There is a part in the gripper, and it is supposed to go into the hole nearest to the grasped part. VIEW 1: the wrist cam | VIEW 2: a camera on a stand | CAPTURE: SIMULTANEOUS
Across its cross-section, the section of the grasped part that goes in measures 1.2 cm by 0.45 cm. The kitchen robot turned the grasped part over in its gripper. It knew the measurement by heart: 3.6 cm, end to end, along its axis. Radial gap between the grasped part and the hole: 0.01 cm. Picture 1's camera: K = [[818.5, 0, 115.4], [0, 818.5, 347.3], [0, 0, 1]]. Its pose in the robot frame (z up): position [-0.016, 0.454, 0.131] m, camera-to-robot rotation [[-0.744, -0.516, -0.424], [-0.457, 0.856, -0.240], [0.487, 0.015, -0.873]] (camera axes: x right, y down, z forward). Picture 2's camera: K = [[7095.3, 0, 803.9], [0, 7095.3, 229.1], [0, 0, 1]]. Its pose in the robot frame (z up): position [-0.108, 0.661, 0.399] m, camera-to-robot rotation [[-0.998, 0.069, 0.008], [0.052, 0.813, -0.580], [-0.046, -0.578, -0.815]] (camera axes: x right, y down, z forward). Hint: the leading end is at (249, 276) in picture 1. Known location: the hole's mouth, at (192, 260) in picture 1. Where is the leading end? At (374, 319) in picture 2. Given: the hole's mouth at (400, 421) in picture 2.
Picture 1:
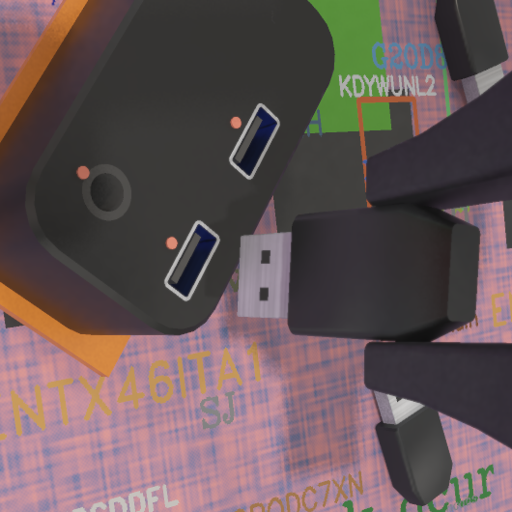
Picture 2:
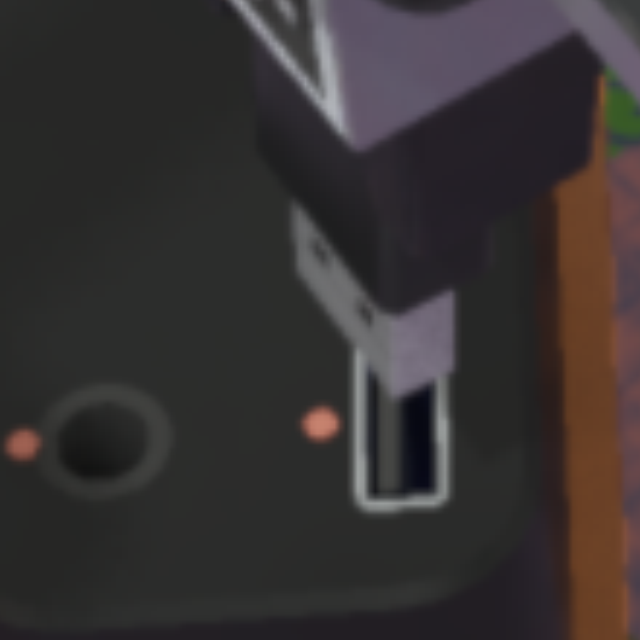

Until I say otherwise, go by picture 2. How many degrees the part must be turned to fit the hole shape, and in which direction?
31° clockwise
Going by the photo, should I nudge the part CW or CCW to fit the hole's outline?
Nudge it 31° CW.
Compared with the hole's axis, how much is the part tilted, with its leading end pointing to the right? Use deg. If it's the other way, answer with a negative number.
-5
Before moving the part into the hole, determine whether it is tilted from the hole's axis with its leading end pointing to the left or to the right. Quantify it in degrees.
5° left
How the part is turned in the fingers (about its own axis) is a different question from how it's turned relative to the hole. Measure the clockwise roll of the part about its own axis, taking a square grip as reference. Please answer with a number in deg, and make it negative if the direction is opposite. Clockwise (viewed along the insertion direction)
0
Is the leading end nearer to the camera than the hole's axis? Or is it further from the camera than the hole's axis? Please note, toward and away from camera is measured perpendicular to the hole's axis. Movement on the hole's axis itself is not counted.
nearer
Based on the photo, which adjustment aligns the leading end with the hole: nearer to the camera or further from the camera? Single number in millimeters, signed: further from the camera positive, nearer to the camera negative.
+4.7
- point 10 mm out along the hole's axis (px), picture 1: (228, 255)
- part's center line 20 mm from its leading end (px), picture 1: (355, 275)
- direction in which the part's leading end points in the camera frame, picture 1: [-0.55, -0.06, 0.83]
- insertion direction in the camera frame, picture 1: [-0.49, -0.02, 0.87]
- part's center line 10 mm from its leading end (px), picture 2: (373, 226)
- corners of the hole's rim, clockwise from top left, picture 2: (363, 346), (435, 341), (439, 497), (366, 502)
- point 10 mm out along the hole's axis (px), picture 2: (386, 334)
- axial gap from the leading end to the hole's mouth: 18.5 mm
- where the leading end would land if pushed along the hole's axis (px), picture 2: (401, 481)
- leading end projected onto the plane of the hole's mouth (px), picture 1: (180, 283)
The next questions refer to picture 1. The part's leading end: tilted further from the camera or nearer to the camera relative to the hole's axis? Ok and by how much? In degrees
4° nearer
